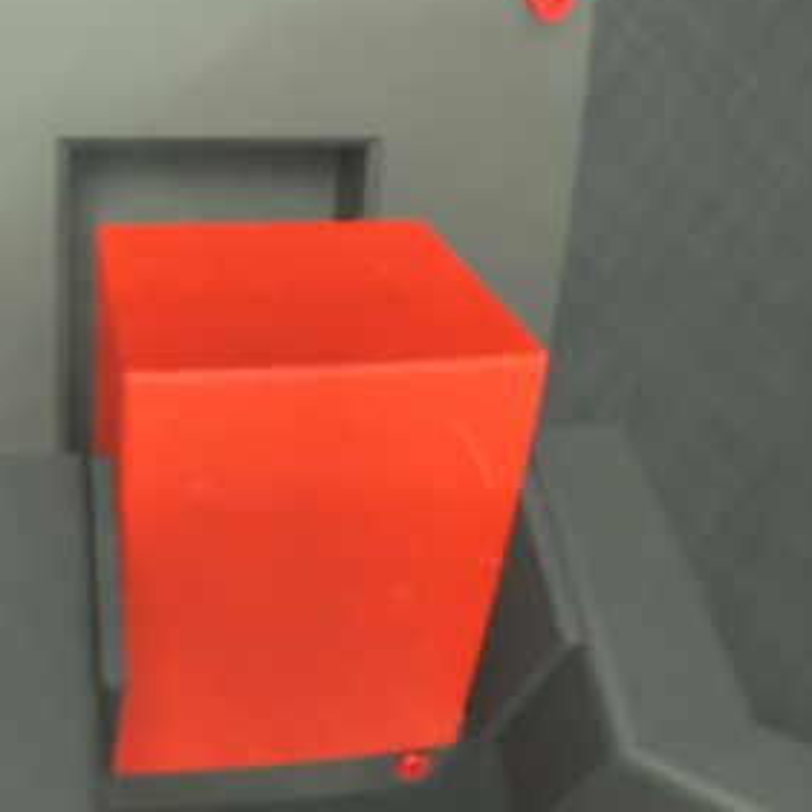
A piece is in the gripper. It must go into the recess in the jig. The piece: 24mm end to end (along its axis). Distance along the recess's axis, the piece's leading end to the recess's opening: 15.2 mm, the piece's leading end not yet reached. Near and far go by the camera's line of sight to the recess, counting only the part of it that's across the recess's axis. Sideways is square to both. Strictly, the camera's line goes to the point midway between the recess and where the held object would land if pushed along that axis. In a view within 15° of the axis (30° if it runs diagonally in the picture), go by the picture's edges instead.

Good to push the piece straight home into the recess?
Yes. It's lined up and straight, so guide it straight in.
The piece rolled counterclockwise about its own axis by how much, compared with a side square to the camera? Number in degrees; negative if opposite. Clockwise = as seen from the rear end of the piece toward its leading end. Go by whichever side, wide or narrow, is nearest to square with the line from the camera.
-22
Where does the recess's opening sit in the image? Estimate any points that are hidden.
[214, 327]
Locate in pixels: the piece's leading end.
[249, 408]
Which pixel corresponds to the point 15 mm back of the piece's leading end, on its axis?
[288, 515]
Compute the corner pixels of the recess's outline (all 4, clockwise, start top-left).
[69, 150], [372, 149], [336, 475], [66, 484]
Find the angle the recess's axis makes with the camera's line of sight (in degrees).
27
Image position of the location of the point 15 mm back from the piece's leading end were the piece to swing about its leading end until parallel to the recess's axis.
[287, 515]
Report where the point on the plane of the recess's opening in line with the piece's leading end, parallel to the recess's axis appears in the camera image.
[220, 327]
